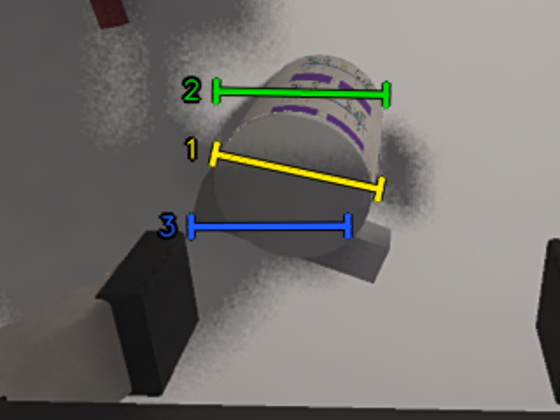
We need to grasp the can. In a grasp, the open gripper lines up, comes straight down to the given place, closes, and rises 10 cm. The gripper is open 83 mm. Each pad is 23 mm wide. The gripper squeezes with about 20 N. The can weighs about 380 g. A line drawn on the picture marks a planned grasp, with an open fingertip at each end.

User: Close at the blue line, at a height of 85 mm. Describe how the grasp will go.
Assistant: A finger hits the can on the way in.
